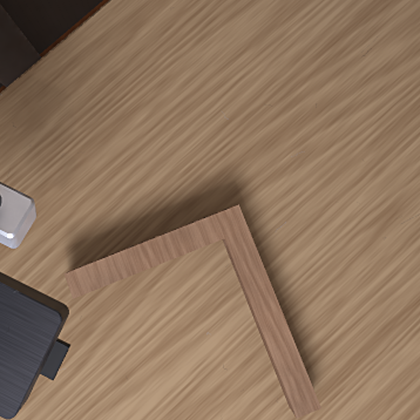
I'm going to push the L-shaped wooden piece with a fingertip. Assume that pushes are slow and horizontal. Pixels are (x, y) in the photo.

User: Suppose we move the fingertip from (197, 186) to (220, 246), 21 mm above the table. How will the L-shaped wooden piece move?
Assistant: It slides, and turns clockwise by about 10° (seen from above).

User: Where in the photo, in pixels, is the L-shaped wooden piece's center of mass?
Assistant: (212, 284)
